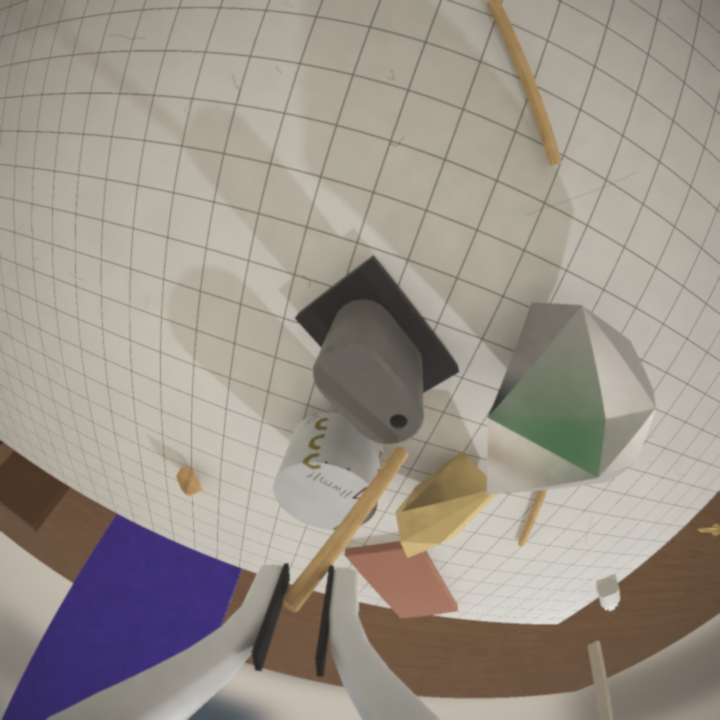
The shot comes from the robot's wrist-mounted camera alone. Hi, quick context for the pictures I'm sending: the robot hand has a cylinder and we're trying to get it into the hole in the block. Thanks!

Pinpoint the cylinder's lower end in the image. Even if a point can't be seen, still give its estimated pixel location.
[401, 452]

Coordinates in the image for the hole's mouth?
[398, 422]

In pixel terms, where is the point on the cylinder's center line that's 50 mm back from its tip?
[309, 578]

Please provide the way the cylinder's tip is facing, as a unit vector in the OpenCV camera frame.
[0.48, -0.42, 0.76]

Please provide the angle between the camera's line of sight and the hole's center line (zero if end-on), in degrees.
39 degrees

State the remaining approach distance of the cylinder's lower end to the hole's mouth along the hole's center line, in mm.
2 mm

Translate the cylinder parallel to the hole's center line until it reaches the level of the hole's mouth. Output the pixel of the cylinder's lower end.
[401, 448]

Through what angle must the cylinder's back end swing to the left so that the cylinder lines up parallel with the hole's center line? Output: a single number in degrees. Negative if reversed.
-22

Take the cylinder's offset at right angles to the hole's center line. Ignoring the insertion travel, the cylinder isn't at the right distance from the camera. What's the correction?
Bring it closer to the camera.
